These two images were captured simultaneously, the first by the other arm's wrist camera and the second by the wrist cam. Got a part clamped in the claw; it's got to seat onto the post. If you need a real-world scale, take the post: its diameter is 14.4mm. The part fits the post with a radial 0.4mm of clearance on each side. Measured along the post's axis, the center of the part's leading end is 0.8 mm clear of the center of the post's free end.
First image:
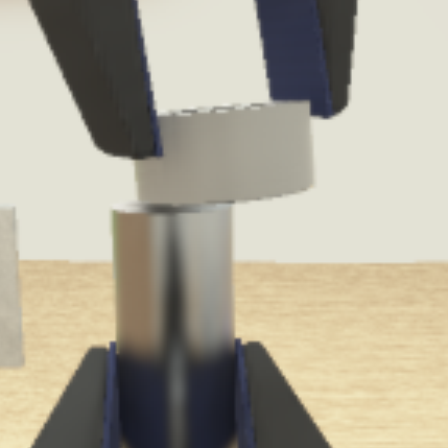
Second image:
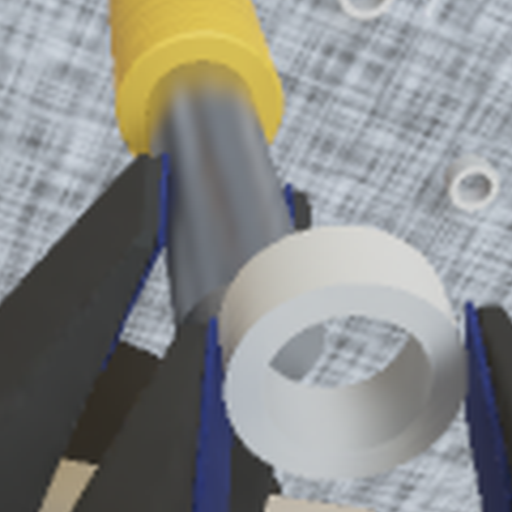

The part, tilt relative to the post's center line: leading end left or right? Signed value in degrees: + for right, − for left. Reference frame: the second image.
3

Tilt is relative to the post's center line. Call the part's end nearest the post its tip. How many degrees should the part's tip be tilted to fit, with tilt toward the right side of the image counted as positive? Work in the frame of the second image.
-3°

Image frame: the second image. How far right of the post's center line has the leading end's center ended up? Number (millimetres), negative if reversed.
8.0

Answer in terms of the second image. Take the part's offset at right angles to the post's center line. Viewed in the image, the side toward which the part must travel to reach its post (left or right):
Left

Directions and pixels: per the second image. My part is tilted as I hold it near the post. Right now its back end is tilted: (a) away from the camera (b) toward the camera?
b

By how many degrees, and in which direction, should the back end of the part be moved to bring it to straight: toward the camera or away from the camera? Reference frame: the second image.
2°, away from the camera

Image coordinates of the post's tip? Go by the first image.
(171, 205)

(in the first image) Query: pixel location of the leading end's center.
(226, 192)

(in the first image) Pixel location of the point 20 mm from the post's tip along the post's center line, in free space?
(168, 34)

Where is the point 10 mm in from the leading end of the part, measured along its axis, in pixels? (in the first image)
(219, 110)

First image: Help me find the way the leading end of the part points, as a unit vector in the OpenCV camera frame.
[0.09, 0.99, 0.13]

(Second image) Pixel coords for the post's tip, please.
(251, 341)

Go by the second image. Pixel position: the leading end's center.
(333, 323)

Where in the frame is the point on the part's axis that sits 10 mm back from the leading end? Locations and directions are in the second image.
(347, 385)

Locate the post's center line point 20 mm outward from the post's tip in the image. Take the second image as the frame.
(284, 479)

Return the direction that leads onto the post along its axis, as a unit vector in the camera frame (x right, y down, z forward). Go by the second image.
[-0.22, -0.42, 0.88]

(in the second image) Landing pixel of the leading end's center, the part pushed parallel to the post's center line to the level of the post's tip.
(332, 318)

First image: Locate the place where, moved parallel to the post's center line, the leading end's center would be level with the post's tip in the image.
(226, 199)
